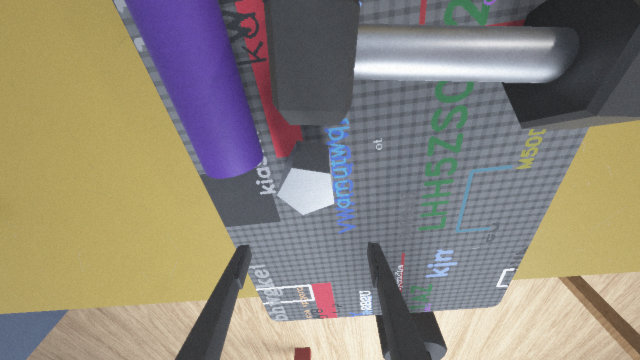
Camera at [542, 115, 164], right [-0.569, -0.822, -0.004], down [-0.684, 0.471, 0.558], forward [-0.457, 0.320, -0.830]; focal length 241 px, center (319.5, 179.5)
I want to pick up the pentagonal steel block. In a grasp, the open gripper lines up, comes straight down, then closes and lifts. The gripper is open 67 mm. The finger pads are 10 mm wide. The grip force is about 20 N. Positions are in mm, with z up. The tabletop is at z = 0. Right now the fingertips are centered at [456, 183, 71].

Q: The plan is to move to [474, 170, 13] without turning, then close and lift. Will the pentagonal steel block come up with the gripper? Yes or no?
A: Yes

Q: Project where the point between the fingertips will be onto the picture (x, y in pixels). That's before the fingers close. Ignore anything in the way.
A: [311, 163]
